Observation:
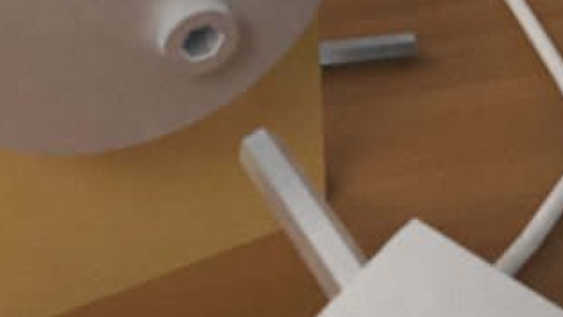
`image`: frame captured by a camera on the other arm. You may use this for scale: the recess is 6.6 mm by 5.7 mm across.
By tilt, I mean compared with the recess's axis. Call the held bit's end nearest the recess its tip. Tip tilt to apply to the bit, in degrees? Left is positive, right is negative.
-3.8°

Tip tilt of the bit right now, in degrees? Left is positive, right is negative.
+3.8°

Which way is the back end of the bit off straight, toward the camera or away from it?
Toward the camera, by 5.0°.

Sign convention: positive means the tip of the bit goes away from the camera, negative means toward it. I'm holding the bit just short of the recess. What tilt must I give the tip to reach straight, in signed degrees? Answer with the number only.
-5.0

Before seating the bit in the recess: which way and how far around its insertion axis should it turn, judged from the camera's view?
clockwise 12.9°
